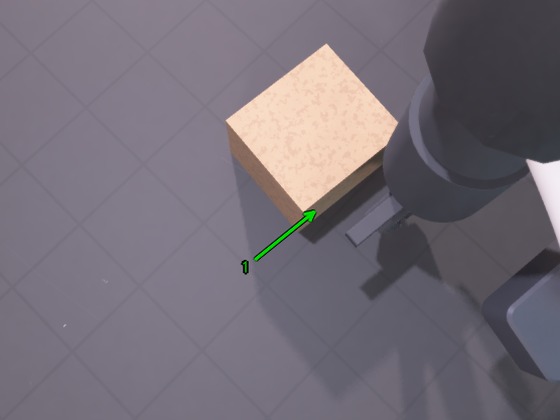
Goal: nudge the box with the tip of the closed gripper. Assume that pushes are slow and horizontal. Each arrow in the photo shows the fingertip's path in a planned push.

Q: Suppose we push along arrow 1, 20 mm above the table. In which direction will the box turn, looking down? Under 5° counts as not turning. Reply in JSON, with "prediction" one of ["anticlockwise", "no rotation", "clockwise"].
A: {"prediction": "anticlockwise"}

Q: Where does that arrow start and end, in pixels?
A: From [255, 259] to [313, 212]
